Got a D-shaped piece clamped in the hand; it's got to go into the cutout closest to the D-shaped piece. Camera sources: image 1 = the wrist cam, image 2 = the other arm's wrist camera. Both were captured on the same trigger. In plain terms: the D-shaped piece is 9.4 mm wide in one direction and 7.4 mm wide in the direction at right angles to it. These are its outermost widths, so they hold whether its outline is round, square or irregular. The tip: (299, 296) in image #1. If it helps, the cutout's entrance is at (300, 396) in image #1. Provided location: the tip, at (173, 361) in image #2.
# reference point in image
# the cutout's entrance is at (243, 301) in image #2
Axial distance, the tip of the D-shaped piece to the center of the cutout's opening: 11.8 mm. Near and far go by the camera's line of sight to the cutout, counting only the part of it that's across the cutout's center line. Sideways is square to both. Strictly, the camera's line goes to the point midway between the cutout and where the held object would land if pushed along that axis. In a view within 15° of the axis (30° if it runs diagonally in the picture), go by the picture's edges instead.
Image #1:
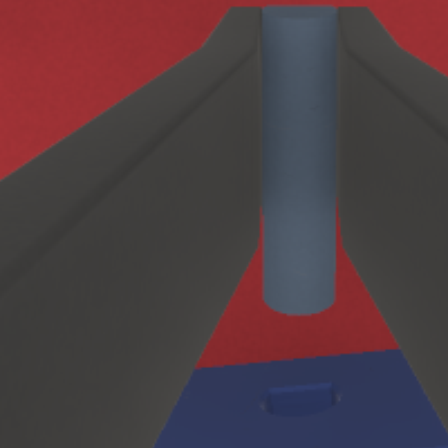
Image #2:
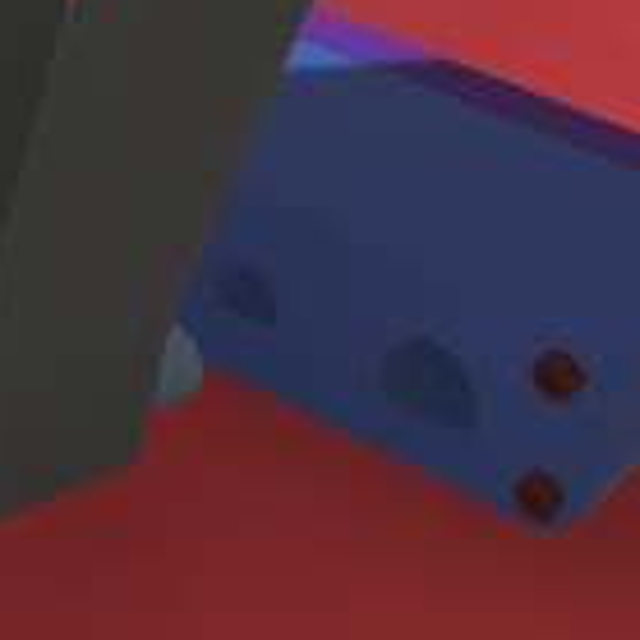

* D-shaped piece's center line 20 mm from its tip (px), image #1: (299, 150)
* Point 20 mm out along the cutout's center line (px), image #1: (284, 240)
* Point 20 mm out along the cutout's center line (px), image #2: (134, 375)
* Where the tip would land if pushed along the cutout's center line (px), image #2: (235, 318)
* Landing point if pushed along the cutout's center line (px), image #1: (307, 386)

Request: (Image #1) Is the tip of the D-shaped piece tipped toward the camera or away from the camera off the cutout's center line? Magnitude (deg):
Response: Away, 10 degrees

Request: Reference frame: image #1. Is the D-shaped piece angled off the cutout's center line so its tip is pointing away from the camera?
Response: Yes

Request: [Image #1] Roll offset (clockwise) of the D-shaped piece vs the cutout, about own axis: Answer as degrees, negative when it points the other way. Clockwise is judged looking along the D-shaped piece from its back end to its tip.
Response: 0

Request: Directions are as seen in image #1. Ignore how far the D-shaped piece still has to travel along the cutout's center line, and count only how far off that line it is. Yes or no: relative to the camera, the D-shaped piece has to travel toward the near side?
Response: Yes

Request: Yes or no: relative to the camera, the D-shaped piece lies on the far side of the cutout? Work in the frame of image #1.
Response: Yes

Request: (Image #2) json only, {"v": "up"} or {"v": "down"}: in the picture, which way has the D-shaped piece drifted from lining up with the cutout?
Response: {"v": "down"}

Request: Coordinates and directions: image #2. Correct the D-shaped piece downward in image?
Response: No
